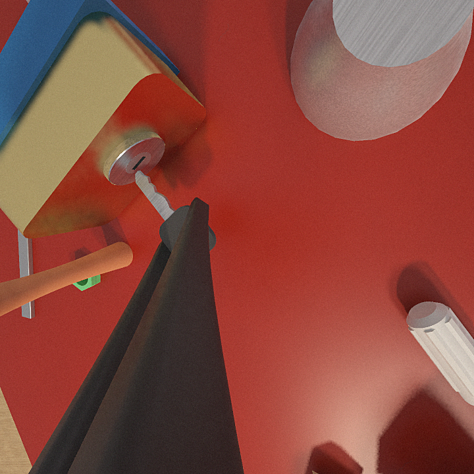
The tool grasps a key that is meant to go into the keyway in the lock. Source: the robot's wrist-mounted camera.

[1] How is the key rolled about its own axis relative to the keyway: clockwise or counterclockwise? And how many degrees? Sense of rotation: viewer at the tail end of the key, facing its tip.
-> Hard to tell from this view: probably between 3 degrees clockwise and 24 degrees counterclockwise. A closer look or another angle would help.
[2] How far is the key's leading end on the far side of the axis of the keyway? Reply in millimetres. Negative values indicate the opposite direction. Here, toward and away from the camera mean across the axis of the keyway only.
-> 1.8
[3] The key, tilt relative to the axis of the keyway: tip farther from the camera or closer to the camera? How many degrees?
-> Closer, 1 degree
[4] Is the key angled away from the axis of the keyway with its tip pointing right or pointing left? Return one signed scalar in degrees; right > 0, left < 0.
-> 3
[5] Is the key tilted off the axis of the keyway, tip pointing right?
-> Yes
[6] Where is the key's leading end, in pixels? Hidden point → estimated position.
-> (137, 172)
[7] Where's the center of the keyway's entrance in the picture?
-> (138, 163)
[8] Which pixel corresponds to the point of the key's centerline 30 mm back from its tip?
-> (175, 221)
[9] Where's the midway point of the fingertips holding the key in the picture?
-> (183, 225)
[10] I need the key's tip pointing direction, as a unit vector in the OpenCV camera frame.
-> [-0.61, -0.79, 0.02]
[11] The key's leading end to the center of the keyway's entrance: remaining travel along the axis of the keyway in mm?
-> 2.4 mm
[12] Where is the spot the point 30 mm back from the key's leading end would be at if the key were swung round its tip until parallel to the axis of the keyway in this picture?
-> (178, 219)
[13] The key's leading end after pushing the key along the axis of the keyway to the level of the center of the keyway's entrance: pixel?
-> (134, 168)
